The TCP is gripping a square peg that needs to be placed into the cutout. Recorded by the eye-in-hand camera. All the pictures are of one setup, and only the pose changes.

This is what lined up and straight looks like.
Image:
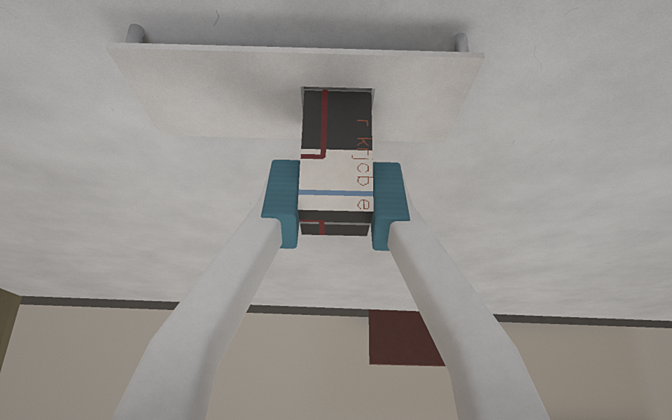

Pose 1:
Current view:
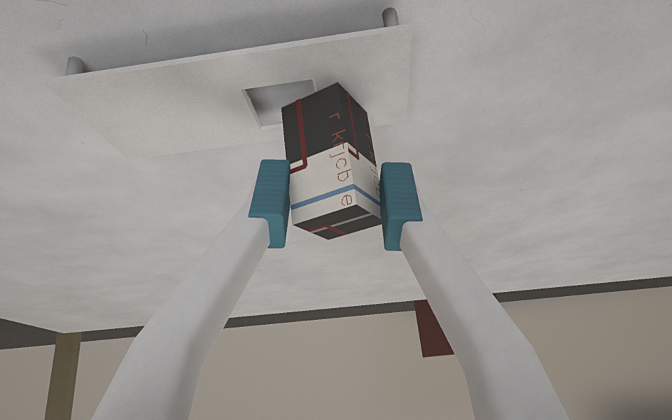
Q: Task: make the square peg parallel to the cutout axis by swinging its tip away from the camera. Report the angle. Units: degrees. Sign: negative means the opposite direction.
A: 1
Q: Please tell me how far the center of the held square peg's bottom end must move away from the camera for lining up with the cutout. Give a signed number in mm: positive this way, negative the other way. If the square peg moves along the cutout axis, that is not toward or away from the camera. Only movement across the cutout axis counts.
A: -0.2
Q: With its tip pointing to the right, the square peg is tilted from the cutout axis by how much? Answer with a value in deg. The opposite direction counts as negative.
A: -2
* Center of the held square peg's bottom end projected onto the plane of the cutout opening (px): [324, 104]

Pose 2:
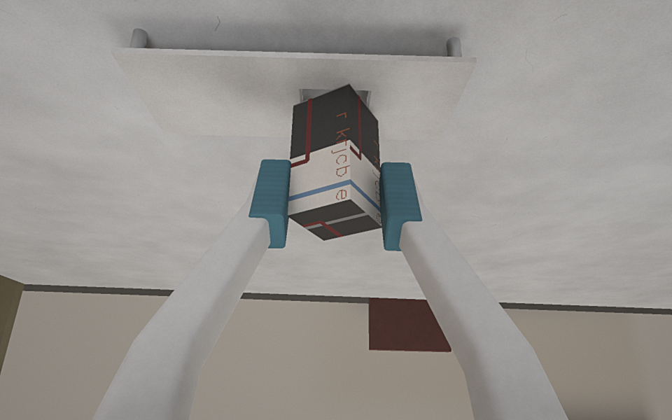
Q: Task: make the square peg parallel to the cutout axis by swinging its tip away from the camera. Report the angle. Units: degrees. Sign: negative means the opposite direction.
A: -6
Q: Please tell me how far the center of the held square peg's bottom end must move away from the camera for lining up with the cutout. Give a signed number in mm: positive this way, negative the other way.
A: 2.8
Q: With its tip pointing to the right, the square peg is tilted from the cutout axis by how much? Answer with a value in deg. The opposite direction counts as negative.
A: -1
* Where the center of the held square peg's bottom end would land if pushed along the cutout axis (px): [336, 106]

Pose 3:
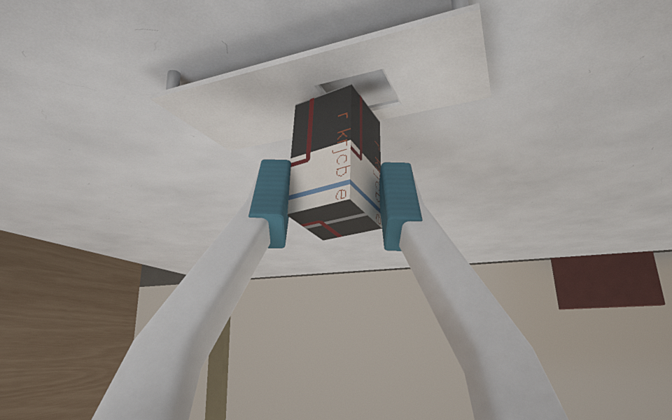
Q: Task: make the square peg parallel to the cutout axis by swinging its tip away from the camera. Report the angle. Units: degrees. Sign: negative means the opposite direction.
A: -10
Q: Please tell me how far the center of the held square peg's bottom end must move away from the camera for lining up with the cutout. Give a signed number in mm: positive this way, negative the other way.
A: -2.6
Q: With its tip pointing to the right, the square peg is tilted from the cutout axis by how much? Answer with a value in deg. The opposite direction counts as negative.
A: 2
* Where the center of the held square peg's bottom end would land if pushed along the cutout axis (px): [338, 100]
